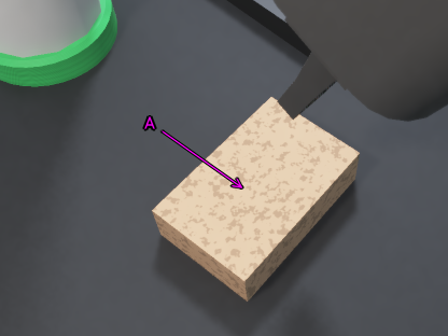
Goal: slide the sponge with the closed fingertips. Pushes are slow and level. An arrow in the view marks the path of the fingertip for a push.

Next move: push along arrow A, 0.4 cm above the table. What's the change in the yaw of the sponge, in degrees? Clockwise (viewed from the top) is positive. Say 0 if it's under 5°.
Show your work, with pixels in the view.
The push goes from (162, 131) to (241, 187).
In the view, it goes mostly right.
The center of mass is at (260, 193). Projected to the push's height, it's at (260, 202).
The push's line passes through the center of mass.
Pushing right, through the center of mass, slides it with almost no turn.
Answer: 0
